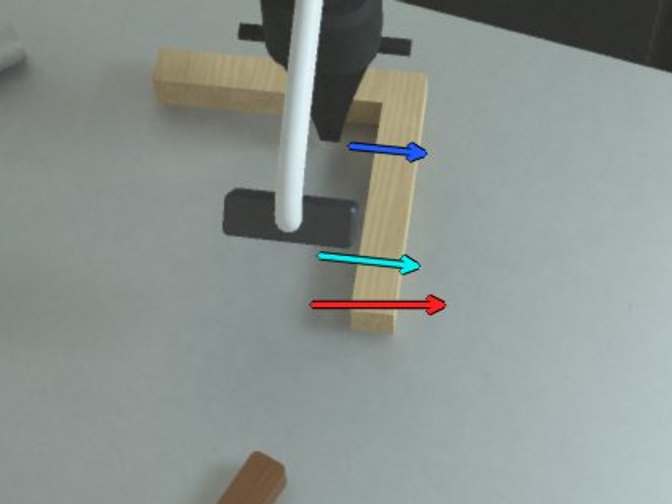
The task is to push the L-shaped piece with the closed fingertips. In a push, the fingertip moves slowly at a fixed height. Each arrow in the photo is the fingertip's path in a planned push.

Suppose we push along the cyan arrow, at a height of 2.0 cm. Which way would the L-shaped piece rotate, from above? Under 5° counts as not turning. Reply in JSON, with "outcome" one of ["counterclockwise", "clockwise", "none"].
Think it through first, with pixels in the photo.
The push goes from (320, 255) to (415, 266).
In the photo, it goes mostly right.
The center of mass is at (334, 146). Projected to the push's height, it's at (334, 138).
The push's line passes below the center of mass.
Pushing right, below the center of mass, turns it counterclockwise.
Answer: {"outcome": "counterclockwise"}
